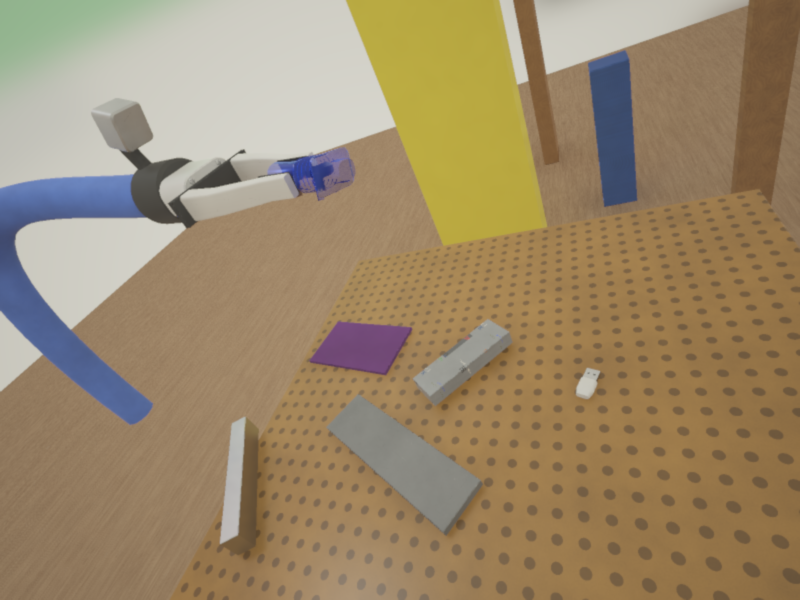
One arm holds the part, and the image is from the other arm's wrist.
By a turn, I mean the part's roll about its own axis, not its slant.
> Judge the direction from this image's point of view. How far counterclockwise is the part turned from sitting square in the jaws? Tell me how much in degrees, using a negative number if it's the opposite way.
-15
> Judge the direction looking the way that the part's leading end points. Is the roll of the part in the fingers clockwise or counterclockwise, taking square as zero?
Counterclockwise
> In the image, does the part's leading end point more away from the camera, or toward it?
Toward
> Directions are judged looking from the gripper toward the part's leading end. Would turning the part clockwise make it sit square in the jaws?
Yes
